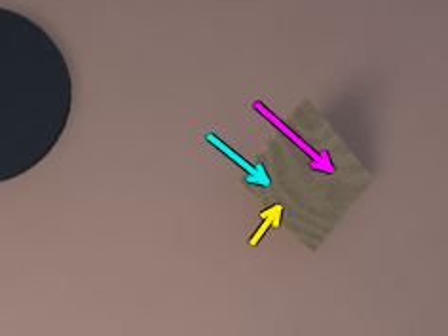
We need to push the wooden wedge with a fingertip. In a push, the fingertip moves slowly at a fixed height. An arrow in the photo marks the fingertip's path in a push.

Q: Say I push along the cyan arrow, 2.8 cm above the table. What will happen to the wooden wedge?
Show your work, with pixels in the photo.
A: The push goes from (209, 136) to (266, 181).
In the photo, it goes mostly right.
The center of mass is at (298, 173). Projected to the push's height, it's at (298, 167).
The push's line passes below the center of mass.
Pushing right, below the center of mass, turns it counterclockwise.
Answer: It slides, and turns counterclockwise by about 35° (seen from above).
